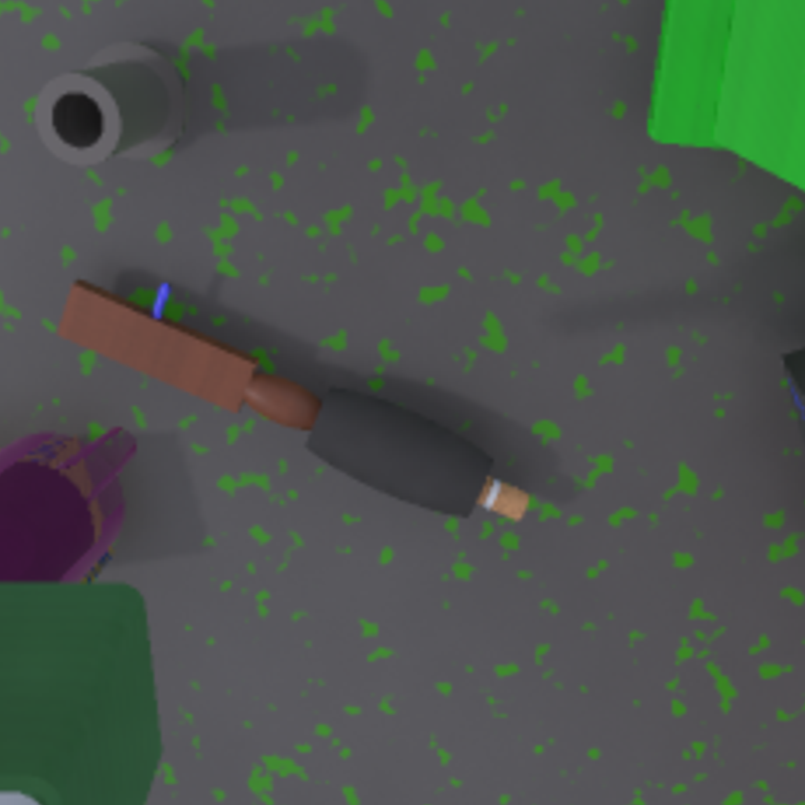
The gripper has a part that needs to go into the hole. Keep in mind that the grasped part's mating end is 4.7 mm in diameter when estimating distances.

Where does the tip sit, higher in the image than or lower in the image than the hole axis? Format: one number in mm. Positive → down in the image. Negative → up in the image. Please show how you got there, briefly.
Tip at [119, 445], hole at [77, 120]
Gap along the axis ≈ 20.8 mm
Pushed straight in, it lands at [168, 390]
Its miss has a component of 270.2 px down in the image
Scale that way ≈ 8.92 px/mm
Offset = 270.2 / 8.92 = 30.3 mm
Final answer: 30.3

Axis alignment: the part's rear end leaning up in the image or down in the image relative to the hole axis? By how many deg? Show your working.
Tip at [119, 445]
30 mm back along its center line: [35, 519]
If it were straight, that would be at [23, 553]
The difference has a component of 34.0 px up in the image
At about 10.89 px/mm, that's 34.0 / 10.89 = 3.1 mm
Its rear end leans asin(3.1 / 30) = 6° that way, so its tip points down in the image
Final answer: 6 degrees up

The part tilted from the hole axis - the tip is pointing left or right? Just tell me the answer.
left

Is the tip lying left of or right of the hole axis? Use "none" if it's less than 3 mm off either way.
right

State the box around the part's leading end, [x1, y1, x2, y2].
[102, 427, 137, 462]

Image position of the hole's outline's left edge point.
[52, 120]

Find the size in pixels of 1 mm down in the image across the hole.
9.7

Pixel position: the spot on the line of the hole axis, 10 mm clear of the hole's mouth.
[48, 130]

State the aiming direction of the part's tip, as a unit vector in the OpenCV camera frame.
[0.02, -0.35, 0.94]

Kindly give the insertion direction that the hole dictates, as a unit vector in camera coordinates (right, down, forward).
[0.07, -0.45, 0.89]
